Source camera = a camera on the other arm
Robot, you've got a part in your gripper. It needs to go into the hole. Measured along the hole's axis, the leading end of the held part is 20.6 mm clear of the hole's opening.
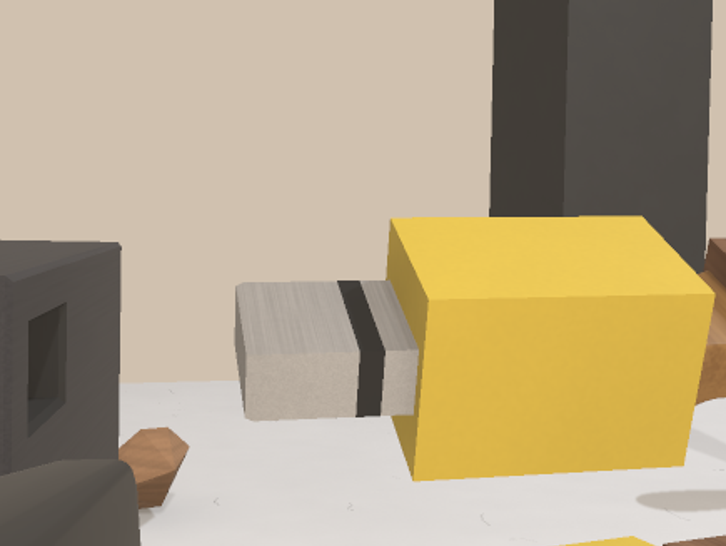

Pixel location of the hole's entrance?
[48, 365]
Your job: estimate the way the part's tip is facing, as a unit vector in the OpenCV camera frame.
[-0.97, 0.01, -0.24]
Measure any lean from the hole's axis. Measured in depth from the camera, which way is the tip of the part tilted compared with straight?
Toward the camera
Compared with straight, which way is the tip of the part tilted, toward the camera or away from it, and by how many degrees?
Toward the camera, 6°
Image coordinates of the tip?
[240, 349]
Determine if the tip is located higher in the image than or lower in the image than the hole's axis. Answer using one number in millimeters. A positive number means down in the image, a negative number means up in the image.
-1.9
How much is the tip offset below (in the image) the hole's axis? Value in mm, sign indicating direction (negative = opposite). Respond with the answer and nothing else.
-1.9
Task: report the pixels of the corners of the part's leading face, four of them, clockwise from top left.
[235, 285], [246, 354], [244, 418], [234, 343]
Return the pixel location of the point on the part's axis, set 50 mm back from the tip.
[662, 336]
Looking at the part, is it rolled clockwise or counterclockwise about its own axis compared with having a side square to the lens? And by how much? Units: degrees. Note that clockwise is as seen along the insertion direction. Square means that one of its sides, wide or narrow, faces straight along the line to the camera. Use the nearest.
Counterclockwise, 28°
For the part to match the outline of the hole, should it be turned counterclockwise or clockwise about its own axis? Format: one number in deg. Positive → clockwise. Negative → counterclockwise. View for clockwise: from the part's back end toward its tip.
21
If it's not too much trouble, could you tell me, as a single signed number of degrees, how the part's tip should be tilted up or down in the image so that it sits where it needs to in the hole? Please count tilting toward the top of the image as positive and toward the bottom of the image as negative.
+2°
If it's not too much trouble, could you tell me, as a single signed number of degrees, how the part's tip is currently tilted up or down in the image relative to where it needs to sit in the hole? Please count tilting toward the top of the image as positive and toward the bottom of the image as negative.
-2°
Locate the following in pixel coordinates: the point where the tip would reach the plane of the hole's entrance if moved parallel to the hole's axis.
[47, 347]
